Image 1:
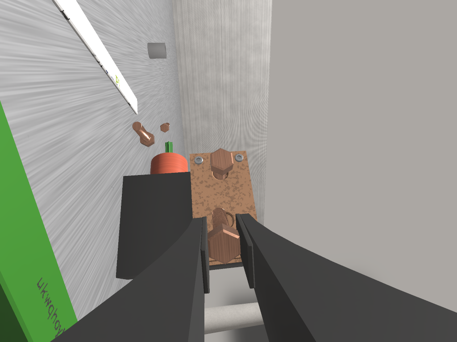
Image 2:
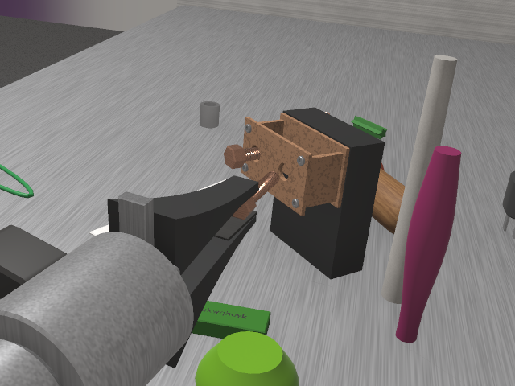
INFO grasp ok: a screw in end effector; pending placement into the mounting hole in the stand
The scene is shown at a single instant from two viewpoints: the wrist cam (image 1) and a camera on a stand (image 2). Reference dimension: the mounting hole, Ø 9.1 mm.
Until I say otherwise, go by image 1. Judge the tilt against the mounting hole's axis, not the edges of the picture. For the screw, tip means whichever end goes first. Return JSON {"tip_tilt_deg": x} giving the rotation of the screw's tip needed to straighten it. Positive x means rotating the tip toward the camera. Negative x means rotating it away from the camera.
{"tip_tilt_deg": 32}
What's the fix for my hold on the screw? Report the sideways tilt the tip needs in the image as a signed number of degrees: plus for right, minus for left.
7°
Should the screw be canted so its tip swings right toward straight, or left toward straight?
Right
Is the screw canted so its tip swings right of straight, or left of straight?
Left
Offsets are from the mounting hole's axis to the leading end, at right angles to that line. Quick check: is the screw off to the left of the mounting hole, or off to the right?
It's off to the left.
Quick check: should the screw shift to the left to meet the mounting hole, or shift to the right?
It should shift to the right.
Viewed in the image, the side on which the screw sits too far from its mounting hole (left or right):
Left
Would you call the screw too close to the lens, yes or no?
No
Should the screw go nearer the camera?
Yes
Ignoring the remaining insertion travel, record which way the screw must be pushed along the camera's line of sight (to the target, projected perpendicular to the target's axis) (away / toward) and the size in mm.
Toward, 1.5 mm
